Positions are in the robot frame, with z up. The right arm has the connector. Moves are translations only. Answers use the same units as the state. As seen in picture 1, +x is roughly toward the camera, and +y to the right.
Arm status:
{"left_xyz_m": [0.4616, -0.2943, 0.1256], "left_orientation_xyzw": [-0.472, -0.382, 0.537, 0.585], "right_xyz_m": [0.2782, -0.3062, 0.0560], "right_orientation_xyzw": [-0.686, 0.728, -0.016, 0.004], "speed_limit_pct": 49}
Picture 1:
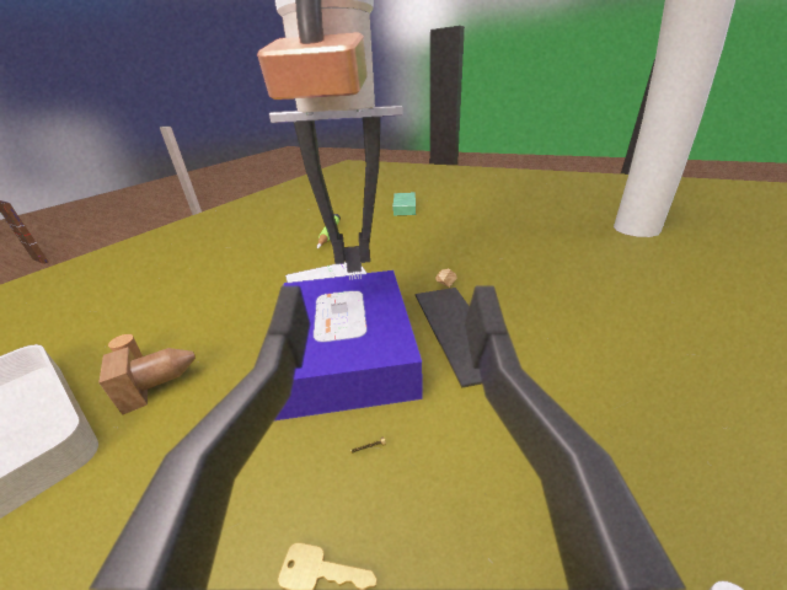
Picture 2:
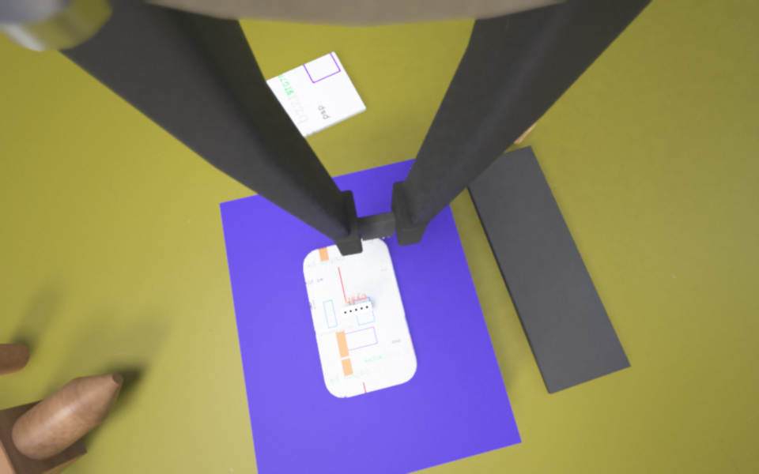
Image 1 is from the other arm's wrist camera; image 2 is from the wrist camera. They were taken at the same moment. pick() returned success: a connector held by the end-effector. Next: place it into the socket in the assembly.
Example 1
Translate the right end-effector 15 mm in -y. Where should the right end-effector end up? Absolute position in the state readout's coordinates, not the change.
[0.2782, -0.3212, 0.0560]
